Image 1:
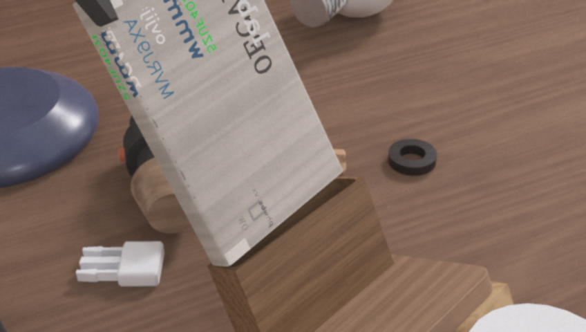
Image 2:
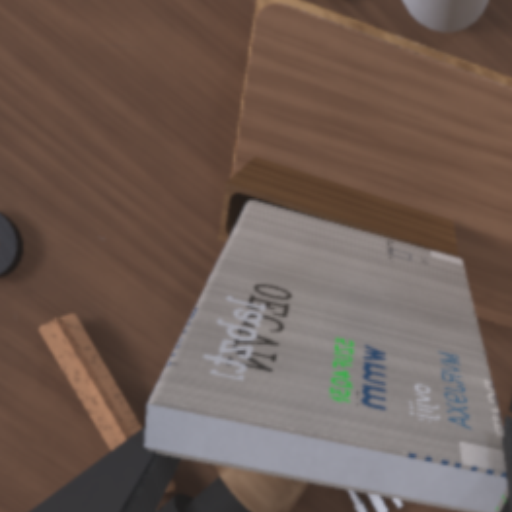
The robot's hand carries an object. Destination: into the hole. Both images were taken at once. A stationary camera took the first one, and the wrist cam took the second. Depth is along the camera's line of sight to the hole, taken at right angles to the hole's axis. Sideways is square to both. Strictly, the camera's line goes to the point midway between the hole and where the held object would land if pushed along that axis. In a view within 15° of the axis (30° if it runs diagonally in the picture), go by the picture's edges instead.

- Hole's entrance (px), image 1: (288, 219)
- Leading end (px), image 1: (280, 215)
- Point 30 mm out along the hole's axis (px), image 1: (260, 145)
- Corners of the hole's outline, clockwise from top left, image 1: (212, 263), (334, 178), (358, 179), (235, 268)
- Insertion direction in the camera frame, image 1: [0.34, 0.89, 0.31]
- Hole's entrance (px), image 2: (339, 247)
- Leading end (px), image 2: (355, 248)
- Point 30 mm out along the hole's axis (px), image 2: (327, 283)
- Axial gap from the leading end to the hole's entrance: 4 mm
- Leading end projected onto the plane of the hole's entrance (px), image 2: (357, 243)
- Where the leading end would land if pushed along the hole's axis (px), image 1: (285, 226)

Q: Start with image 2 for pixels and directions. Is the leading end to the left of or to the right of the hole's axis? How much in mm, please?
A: 5 mm right

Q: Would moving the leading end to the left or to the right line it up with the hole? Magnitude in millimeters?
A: 5 mm left

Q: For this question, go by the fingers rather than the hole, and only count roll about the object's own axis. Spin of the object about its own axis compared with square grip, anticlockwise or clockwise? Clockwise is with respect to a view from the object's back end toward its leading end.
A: Clockwise

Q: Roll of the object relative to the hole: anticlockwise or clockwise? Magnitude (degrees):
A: 0 degrees

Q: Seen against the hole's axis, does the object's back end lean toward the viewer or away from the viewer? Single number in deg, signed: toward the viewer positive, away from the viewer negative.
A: -3

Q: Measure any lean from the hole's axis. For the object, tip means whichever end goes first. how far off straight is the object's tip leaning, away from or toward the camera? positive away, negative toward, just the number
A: -3°

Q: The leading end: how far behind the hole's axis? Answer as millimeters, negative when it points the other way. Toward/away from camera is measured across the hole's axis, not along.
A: -3

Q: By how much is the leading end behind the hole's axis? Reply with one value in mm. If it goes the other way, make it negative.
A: -3

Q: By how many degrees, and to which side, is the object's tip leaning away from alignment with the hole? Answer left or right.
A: 4 degrees, left

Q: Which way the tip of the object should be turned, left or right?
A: It should be turned to the right.

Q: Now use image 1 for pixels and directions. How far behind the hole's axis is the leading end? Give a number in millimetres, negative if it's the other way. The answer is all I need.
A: -5

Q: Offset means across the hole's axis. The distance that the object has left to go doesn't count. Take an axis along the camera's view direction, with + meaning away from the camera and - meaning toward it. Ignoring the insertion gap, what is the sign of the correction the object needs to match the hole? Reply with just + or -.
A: +
